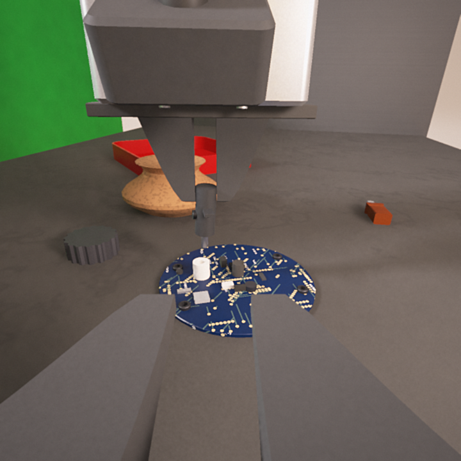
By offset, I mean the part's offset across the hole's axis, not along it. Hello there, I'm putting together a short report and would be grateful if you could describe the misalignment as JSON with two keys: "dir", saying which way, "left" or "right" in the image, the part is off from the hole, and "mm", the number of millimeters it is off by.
{"dir": "right", "mm": 2.1}
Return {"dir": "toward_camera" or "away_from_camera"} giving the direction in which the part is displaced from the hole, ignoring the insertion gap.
{"dir": "toward_camera"}
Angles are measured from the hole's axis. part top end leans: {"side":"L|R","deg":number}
{"side":"R","deg":2}
